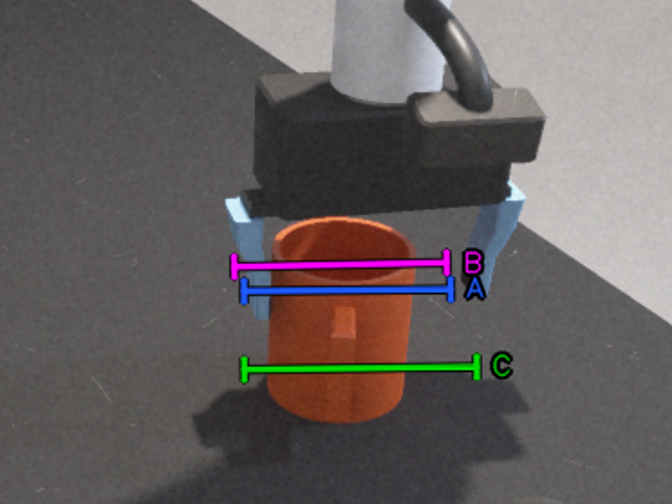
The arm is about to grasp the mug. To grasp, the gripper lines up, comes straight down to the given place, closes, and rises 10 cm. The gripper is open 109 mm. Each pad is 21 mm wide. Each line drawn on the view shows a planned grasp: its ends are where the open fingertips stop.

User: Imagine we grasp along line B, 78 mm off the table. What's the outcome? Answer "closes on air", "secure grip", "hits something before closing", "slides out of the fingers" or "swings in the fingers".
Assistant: secure grip
